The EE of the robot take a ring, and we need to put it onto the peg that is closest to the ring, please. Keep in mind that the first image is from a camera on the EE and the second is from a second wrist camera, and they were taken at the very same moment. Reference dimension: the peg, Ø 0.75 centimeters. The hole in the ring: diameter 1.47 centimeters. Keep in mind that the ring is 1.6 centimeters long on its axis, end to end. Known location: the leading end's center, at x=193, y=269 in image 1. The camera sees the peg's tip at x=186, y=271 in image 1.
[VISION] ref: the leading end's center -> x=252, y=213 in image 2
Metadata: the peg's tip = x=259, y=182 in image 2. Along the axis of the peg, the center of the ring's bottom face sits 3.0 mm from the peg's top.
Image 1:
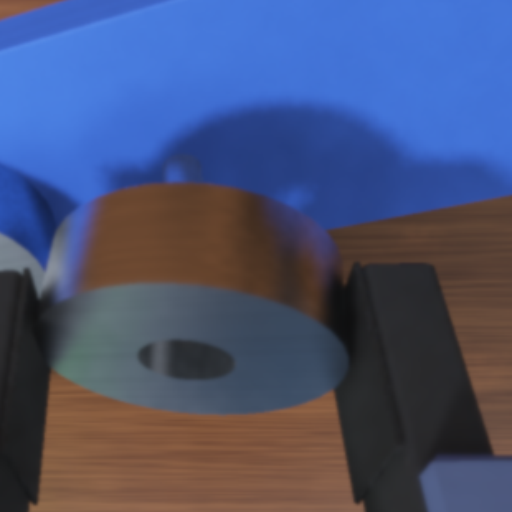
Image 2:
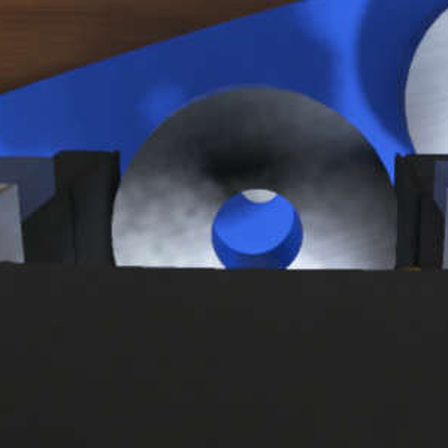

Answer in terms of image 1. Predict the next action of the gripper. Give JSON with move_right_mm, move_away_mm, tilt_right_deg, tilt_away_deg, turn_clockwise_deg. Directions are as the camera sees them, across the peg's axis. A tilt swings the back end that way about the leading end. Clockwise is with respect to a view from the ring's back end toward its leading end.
{"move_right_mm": -1.3, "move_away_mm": 5.0, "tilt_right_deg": 7, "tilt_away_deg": -3, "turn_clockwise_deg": 0}
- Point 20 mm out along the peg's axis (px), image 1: x=190, y=380
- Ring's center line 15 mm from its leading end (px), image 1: x=186, y=356
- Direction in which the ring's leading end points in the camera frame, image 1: [0.12, -0.82, 0.55]
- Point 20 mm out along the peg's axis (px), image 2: x=252, y=212
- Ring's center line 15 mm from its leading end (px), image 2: x=256, y=233
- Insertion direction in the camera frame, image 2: [-0.06, -0.23, 0.97]
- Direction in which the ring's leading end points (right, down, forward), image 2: [-0.17, -0.17, 0.97]
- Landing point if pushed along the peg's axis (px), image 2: x=253, y=209
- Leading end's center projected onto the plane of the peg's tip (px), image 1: x=193, y=254

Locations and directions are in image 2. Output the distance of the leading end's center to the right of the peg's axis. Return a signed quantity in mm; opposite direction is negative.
-1.2

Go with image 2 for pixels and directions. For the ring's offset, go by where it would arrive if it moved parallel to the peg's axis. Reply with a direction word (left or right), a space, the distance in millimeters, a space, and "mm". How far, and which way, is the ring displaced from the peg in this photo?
left 1.2 mm
